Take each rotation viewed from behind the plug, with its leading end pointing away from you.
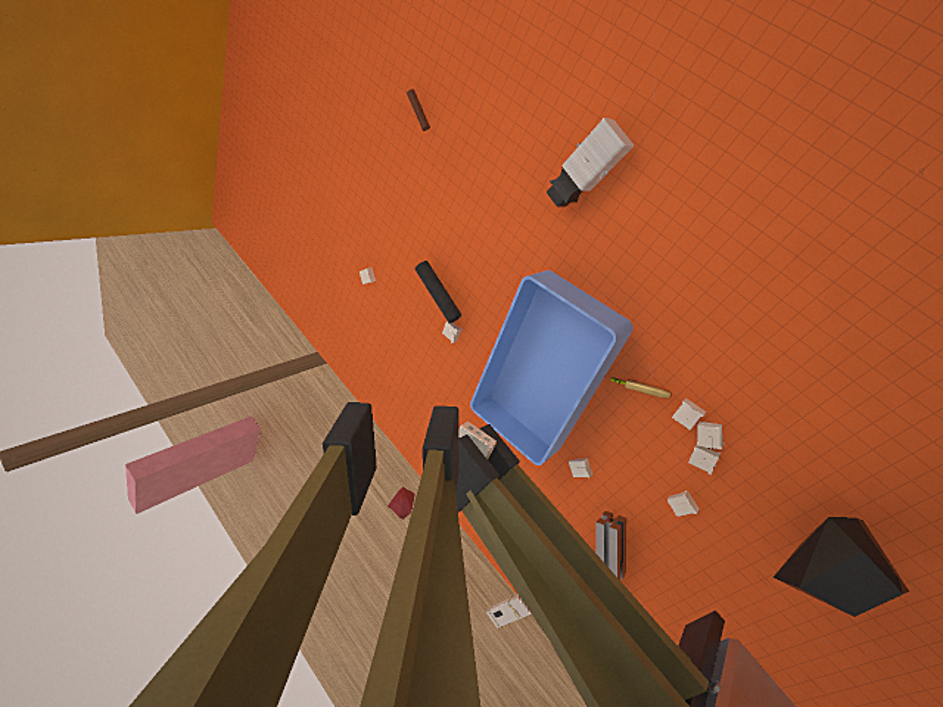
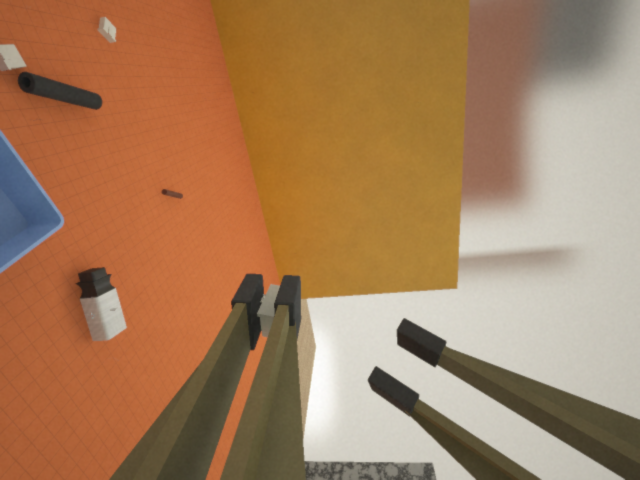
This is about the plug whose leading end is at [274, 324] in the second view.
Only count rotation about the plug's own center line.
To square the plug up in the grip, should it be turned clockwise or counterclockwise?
Counterclockwise
